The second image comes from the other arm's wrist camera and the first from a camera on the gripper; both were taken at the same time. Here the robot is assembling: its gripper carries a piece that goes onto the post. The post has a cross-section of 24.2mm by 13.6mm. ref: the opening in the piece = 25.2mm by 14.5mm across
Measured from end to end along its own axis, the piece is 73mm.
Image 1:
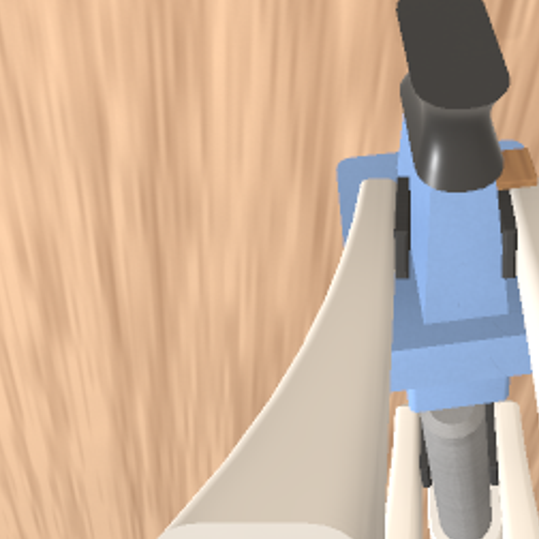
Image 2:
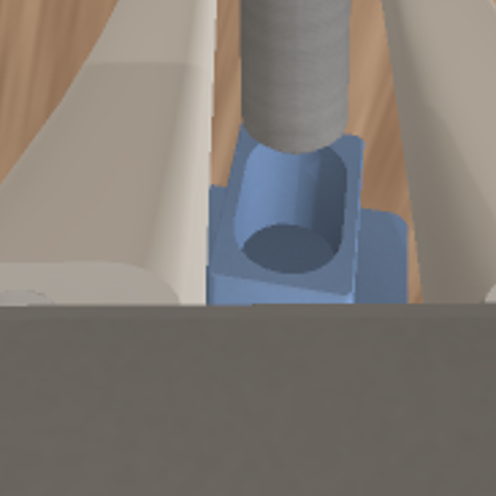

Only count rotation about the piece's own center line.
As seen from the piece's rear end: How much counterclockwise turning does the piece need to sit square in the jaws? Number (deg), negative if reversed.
-8.1
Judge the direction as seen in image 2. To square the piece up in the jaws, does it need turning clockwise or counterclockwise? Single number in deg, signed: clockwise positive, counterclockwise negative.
-8.1
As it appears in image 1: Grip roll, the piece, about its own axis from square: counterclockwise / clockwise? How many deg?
8.1° counterclockwise
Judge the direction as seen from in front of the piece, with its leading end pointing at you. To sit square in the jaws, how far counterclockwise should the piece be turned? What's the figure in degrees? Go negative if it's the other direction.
+8.1
